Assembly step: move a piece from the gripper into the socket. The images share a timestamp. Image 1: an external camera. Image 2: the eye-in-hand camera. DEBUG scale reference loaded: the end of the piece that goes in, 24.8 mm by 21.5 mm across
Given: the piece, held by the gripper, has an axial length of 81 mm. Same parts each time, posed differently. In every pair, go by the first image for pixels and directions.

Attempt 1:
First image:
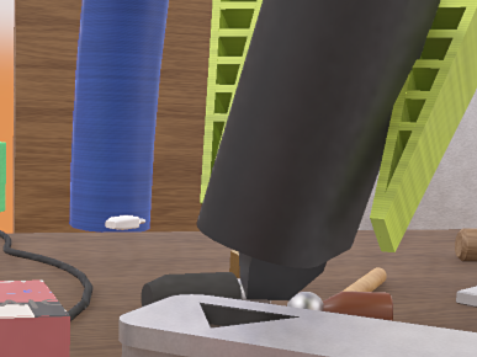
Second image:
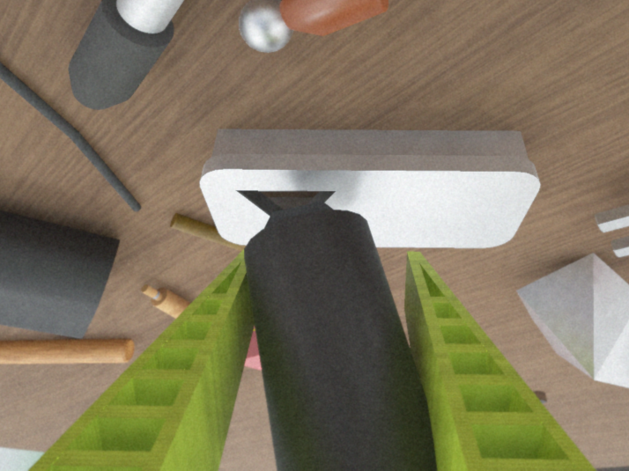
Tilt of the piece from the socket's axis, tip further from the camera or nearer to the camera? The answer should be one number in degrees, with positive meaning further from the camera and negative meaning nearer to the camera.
7
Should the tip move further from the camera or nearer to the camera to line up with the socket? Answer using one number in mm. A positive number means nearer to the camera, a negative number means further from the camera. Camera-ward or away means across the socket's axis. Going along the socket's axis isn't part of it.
3.0
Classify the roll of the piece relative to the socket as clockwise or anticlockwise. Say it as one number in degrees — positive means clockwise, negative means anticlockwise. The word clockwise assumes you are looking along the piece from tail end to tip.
0

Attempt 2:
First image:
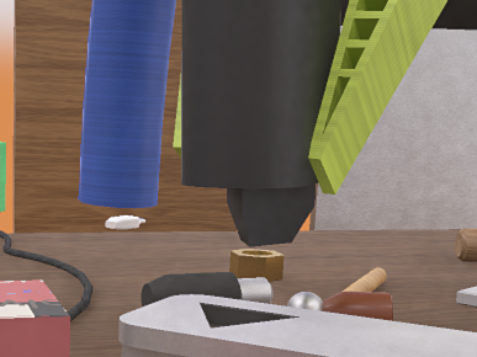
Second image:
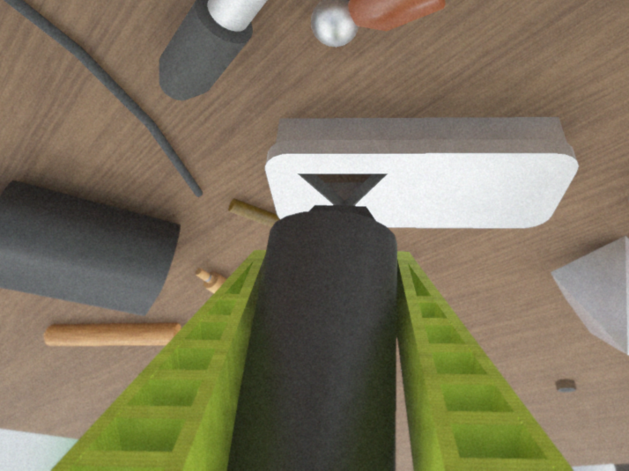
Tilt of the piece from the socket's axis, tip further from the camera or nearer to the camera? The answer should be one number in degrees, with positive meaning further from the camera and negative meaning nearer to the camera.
-1
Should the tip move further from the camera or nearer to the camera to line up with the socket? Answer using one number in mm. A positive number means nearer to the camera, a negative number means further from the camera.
11.8
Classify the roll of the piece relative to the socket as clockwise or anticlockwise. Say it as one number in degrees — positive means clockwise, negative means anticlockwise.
-1

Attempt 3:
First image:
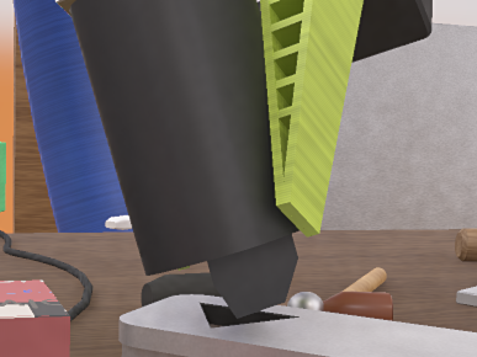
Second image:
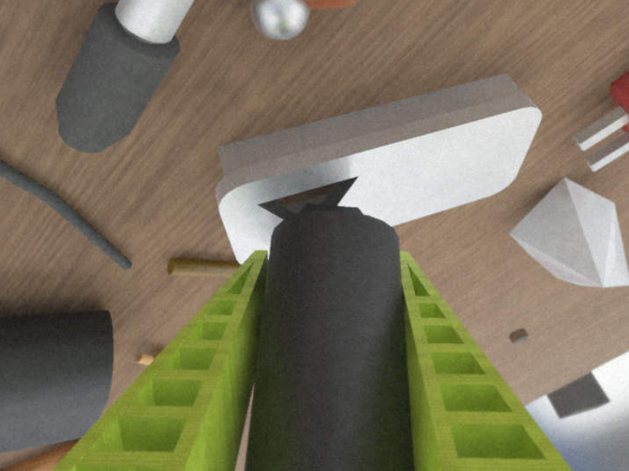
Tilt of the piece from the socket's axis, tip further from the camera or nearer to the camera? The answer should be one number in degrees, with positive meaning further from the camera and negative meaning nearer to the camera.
-6
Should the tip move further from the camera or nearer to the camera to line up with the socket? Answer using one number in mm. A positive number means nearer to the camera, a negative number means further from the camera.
-4.1
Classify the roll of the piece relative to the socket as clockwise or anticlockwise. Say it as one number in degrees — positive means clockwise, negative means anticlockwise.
7

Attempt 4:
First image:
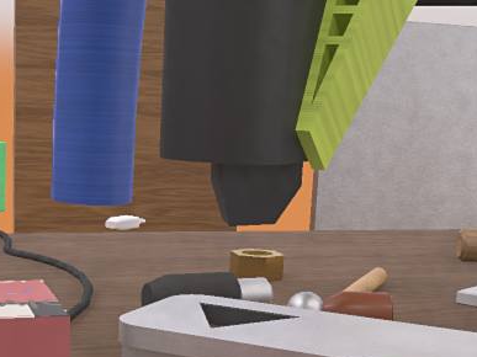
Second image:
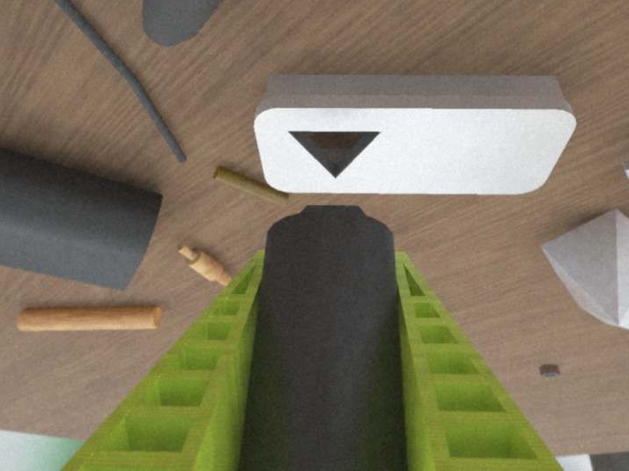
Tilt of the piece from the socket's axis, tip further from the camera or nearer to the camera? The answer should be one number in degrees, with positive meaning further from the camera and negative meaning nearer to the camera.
0
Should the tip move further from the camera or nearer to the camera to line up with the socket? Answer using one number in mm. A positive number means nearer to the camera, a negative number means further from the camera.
0.0
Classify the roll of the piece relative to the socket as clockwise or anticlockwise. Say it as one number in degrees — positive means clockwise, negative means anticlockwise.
0

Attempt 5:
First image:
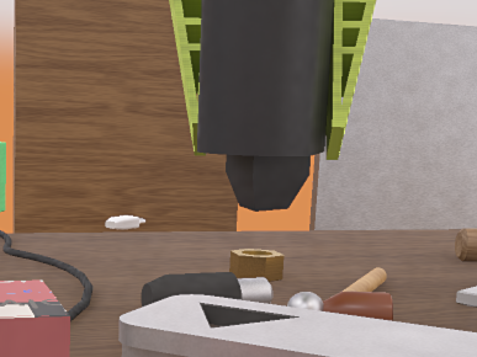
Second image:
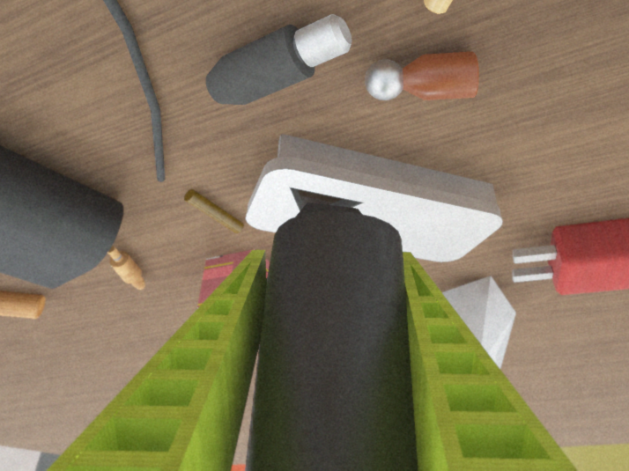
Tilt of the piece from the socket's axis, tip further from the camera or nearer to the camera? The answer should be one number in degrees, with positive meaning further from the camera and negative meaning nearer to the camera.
0
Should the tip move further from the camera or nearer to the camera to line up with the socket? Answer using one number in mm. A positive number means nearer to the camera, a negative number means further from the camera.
34.6
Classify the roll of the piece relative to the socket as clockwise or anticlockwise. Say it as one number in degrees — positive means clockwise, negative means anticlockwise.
-10
